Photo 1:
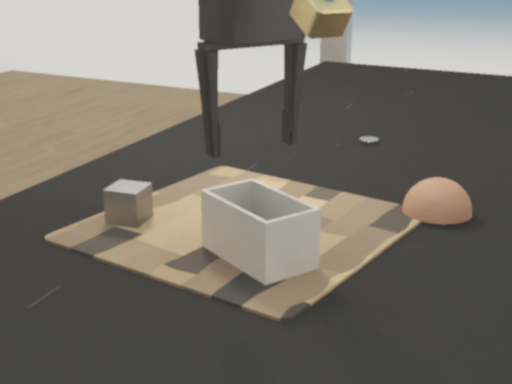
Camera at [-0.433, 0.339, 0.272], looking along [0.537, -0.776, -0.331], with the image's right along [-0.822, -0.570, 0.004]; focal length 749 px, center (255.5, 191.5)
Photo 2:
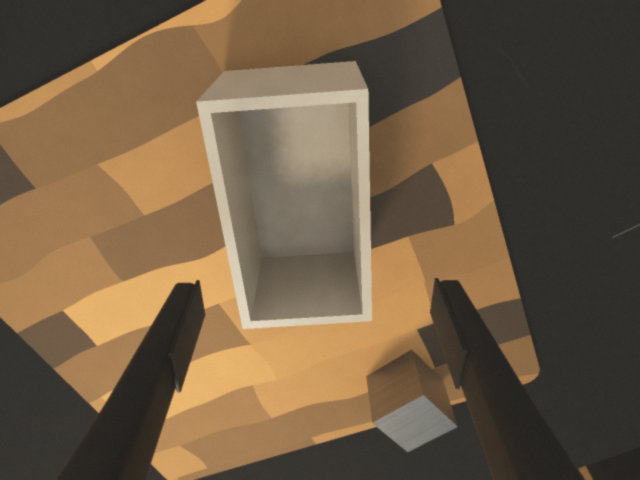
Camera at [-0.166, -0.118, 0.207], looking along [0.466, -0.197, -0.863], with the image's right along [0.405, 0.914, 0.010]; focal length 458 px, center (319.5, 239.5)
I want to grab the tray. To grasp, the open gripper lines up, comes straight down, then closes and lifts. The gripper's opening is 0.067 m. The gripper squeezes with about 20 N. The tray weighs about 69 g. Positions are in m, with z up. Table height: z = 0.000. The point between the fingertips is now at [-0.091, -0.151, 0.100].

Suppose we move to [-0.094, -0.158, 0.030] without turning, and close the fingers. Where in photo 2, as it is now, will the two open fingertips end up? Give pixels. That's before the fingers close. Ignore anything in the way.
[219, 195] and [377, 193]

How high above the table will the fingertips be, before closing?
0.030 m

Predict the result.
It's held firmly, and lifts cleanly.
